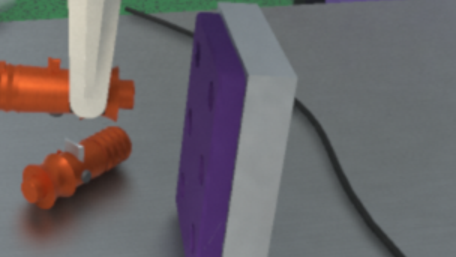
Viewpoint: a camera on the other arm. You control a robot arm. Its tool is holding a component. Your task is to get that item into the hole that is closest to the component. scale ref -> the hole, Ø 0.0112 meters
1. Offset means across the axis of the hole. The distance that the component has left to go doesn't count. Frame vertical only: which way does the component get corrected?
Toward the top
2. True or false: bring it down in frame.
False
